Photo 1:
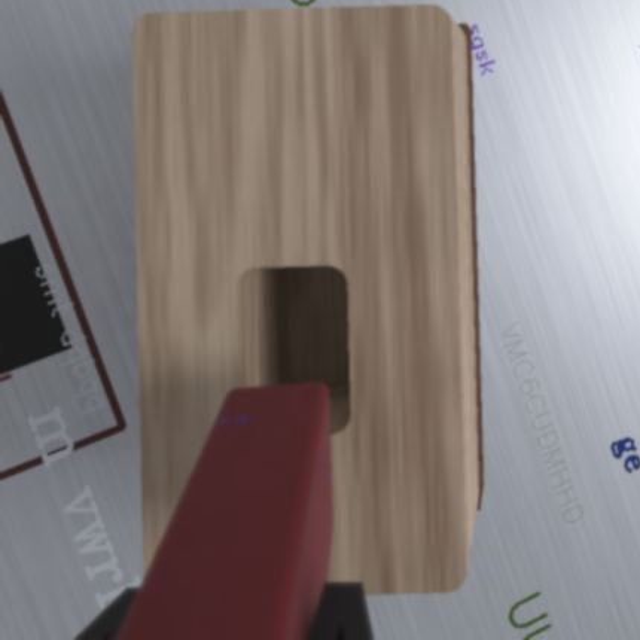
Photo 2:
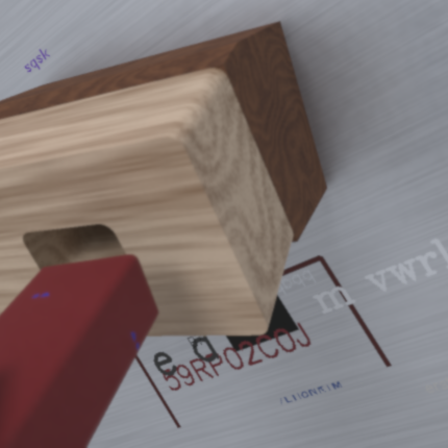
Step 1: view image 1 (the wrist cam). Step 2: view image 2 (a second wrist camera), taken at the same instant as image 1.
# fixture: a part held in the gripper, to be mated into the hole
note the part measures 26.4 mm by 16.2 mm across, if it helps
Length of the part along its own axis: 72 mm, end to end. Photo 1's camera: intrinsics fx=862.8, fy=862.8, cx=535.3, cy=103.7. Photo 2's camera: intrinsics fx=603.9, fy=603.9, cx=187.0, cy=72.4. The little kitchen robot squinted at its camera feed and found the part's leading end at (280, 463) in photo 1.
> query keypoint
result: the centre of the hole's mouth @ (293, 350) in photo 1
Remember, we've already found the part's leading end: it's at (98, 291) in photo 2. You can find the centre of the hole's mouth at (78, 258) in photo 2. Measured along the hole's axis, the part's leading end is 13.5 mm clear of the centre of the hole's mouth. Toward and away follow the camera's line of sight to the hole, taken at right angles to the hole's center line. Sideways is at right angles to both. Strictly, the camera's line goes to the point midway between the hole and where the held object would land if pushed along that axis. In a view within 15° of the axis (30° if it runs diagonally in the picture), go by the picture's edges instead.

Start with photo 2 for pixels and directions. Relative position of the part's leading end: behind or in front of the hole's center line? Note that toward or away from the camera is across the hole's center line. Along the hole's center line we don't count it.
In front

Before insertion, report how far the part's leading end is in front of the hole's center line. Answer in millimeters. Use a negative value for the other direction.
+12

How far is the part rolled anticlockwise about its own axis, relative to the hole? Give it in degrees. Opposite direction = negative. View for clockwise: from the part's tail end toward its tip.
0

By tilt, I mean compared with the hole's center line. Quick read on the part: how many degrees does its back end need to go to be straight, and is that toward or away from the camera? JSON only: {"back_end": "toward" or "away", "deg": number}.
{"back_end": "away", "deg": 11}

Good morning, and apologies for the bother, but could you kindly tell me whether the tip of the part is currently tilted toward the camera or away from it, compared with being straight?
Away
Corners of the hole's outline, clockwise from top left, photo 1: (236, 268), (347, 264), (351, 434), (239, 437)
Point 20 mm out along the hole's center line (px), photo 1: (257, 385)
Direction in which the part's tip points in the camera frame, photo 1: [-0.17, -0.08, 0.98]
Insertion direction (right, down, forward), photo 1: [0.00, 0.02, 1.00]
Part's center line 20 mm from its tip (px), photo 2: (53, 353)
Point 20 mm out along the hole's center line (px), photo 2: (37, 320)
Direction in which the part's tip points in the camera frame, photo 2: [0.30, -0.28, 0.91]
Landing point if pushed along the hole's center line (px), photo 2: (123, 250)
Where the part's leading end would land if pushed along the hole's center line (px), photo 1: (302, 433)
